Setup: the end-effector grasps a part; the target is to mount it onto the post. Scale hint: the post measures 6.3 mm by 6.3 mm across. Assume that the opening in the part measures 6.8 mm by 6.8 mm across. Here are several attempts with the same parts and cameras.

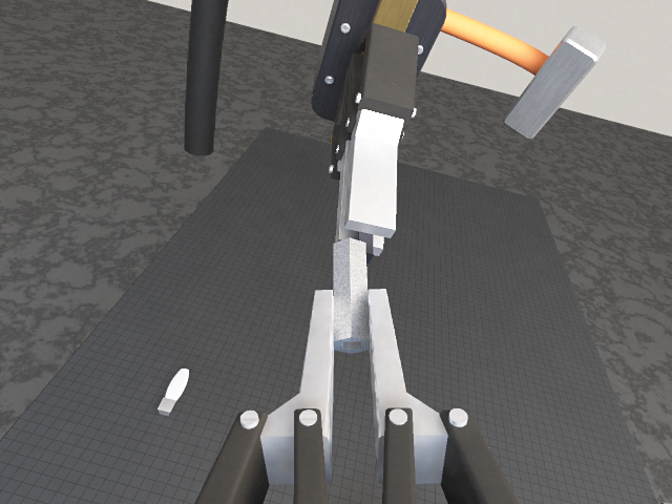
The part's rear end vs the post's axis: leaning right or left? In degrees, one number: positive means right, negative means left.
2
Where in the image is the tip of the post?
(364, 257)

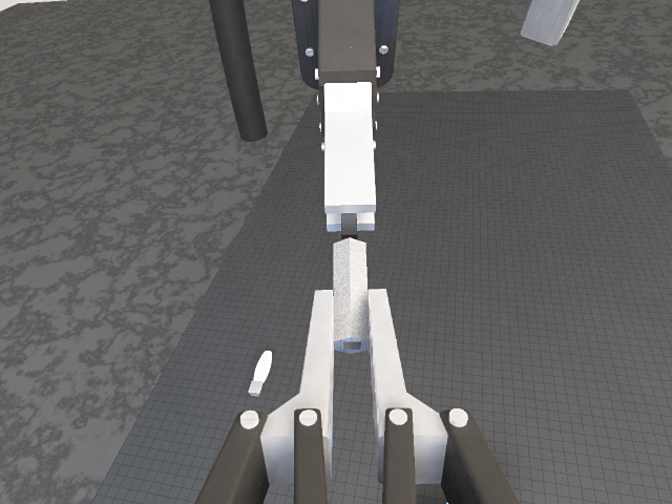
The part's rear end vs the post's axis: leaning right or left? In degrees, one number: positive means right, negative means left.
0
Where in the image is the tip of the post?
(349, 239)

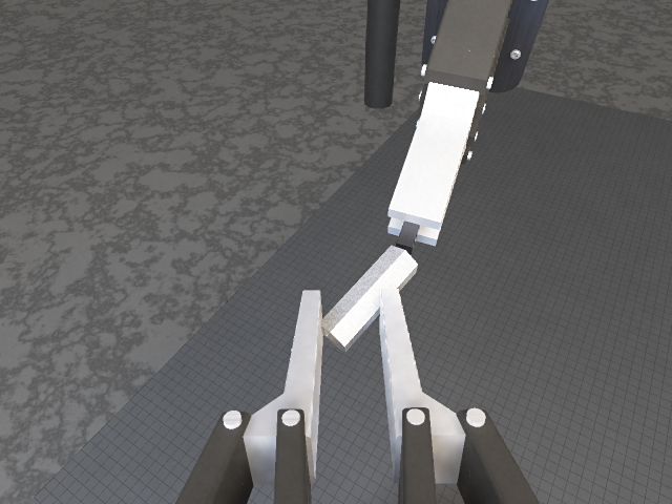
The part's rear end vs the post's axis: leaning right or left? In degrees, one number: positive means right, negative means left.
-21
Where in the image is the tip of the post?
(403, 249)

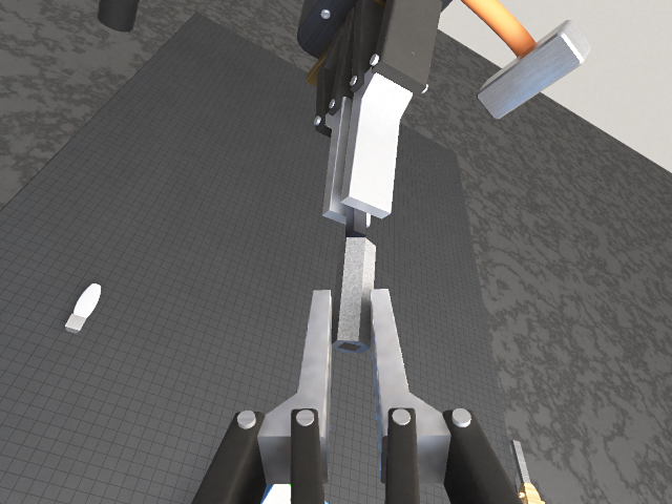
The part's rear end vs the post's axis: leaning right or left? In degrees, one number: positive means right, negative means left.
-3
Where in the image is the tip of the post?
(355, 236)

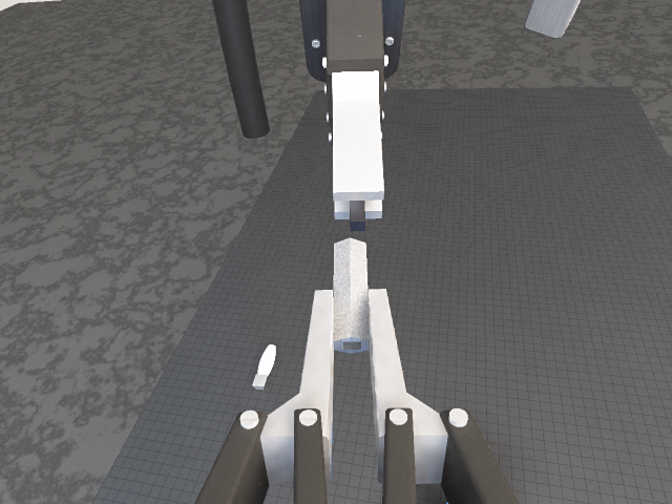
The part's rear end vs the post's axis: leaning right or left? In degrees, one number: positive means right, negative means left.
0
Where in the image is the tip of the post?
(357, 226)
